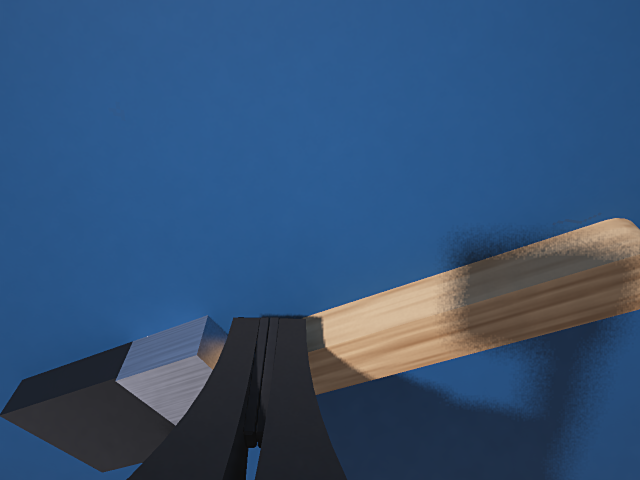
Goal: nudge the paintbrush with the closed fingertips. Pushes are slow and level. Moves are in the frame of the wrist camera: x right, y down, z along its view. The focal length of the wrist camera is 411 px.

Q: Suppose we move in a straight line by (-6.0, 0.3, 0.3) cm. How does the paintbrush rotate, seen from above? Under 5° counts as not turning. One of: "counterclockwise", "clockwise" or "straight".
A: straight

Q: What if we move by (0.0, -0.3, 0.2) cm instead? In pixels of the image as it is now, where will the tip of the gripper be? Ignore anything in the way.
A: (271, 312)

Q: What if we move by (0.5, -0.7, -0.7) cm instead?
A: (287, 298)

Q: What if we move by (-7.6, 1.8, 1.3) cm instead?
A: (6, 379)

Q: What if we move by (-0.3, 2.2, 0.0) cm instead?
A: (257, 415)

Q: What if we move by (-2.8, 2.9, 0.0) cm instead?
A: (158, 439)
